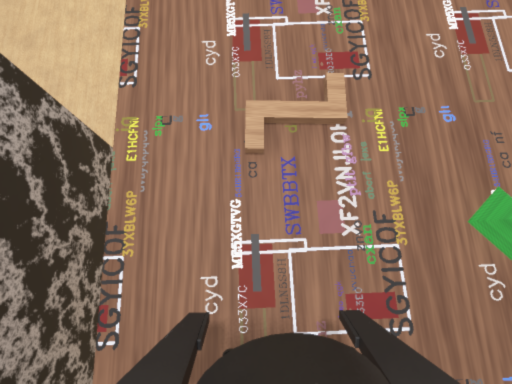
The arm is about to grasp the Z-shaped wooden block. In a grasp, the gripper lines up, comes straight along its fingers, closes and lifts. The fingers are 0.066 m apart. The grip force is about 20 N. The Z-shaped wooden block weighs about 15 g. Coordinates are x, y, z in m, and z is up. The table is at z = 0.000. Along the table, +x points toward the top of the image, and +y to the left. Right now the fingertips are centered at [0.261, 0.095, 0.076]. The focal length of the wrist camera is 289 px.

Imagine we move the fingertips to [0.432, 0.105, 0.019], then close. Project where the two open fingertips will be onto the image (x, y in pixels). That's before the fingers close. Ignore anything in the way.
[215, 88] and [293, 87]

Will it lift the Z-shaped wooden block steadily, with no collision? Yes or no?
No
